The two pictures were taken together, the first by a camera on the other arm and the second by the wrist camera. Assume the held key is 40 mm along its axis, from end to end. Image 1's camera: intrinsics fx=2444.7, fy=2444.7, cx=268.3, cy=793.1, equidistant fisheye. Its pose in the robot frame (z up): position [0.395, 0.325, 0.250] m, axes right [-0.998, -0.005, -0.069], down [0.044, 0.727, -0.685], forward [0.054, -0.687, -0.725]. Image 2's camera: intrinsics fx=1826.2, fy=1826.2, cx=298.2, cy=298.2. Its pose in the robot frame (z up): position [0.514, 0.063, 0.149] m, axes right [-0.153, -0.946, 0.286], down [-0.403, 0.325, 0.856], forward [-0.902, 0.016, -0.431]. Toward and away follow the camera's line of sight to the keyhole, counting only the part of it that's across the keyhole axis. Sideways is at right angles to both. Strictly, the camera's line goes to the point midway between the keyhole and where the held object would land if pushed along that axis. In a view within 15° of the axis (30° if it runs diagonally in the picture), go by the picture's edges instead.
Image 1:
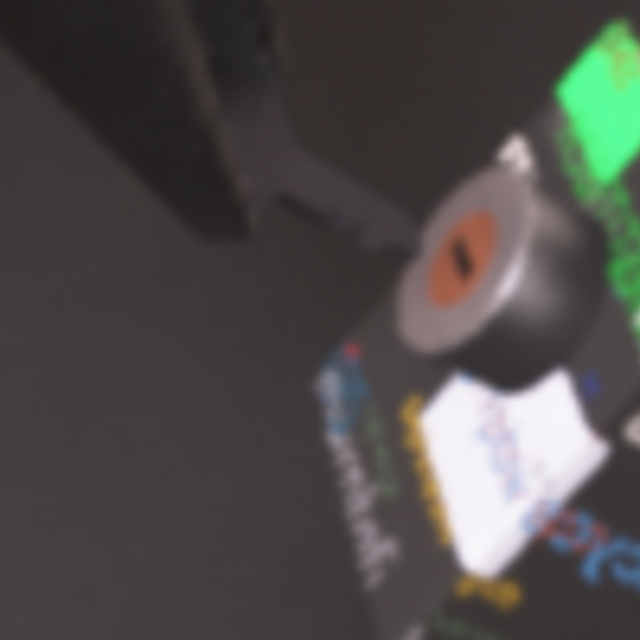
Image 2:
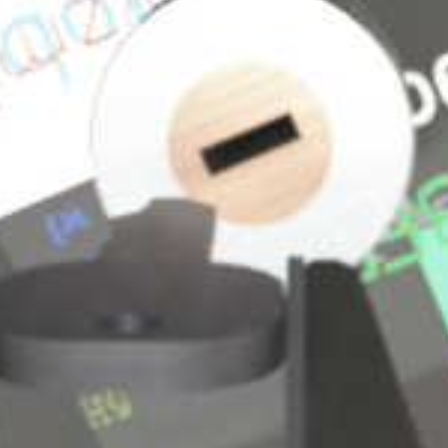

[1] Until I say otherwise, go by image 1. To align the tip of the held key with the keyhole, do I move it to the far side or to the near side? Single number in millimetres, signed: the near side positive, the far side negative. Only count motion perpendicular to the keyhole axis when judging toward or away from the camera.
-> -6.6

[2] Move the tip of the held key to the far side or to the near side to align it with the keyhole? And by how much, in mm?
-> 6.6 mm to the far side

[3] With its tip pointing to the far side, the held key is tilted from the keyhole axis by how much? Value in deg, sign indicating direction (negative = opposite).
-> -1

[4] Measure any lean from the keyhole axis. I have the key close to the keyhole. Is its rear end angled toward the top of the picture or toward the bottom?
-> Top

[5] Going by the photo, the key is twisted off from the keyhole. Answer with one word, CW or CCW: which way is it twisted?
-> CW
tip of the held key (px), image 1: (417, 252)
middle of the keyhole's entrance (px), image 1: (462, 259)
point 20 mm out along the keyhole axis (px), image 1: (337, 190)
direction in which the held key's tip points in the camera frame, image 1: [0.80, 0.36, 0.48]
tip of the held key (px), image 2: (166, 209)
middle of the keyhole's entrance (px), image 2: (250, 144)
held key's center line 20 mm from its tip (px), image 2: (148, 277)
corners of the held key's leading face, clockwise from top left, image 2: (151, 196), (181, 196), (182, 222), (151, 222)
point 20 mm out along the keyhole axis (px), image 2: (232, 195)
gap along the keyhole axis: 9.5 mm
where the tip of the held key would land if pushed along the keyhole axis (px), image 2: (179, 184)
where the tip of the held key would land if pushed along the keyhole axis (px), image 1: (476, 284)

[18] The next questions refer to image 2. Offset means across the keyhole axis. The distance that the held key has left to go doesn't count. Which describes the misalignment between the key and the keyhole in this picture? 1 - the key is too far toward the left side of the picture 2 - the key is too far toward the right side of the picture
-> 1

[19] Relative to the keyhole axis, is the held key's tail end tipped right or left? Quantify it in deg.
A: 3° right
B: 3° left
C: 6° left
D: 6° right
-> A

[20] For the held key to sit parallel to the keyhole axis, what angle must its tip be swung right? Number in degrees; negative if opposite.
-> 3
